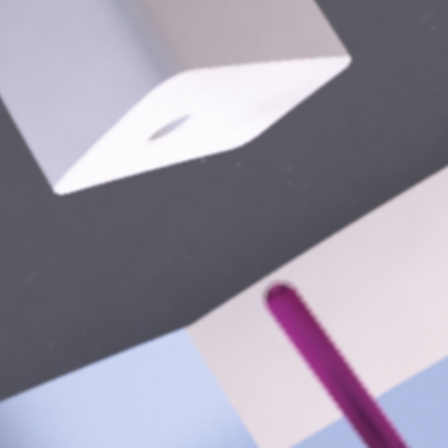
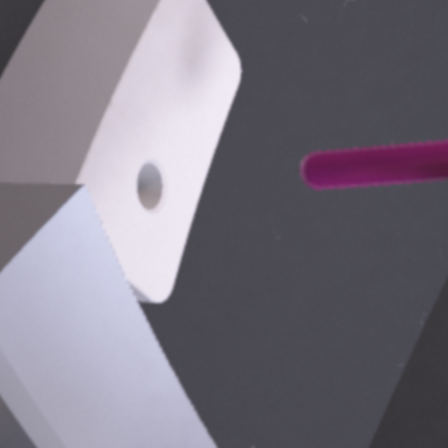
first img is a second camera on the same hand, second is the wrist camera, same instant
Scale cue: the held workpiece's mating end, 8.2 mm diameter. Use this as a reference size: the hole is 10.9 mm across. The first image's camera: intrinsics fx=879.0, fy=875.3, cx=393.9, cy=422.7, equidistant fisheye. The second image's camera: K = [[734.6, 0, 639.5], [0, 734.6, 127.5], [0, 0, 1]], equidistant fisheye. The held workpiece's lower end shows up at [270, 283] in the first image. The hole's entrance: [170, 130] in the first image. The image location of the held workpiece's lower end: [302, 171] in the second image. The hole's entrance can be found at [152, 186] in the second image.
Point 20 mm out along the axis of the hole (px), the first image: [217, 209]
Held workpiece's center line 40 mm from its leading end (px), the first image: [378, 434]
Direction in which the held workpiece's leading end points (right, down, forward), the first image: [-0.57, -0.81, -0.15]
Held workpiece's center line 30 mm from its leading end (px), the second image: [428, 161]
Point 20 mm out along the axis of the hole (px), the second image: [220, 187]
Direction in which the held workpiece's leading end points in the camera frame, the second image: [-1.00, 0.09, 0.03]
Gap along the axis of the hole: 38.8 mm
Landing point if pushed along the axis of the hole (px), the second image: [164, 172]
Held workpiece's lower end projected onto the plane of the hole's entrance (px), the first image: [178, 133]
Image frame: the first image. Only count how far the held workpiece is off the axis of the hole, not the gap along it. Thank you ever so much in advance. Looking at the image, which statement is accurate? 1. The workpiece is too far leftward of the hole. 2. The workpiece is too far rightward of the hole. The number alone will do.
2
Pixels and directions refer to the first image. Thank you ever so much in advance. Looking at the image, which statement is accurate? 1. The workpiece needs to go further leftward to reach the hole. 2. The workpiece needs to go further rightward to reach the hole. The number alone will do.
1
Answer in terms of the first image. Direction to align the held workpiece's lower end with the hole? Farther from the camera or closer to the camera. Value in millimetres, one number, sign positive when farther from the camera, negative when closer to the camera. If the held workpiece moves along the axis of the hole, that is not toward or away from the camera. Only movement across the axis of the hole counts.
-5.9
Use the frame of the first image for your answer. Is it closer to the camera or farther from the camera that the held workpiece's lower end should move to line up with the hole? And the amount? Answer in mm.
Closer, 5.9 mm
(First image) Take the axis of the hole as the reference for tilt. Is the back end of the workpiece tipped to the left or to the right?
right
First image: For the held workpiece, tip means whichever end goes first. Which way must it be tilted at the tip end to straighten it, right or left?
right
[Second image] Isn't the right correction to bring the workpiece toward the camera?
Yes
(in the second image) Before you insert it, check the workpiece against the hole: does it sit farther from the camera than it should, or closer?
Farther
